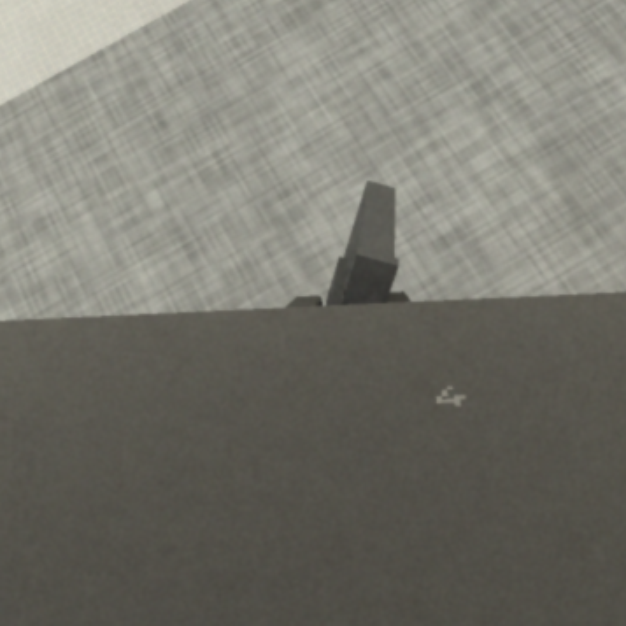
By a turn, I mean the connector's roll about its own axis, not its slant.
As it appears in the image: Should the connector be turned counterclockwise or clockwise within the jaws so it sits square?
counterclockwise
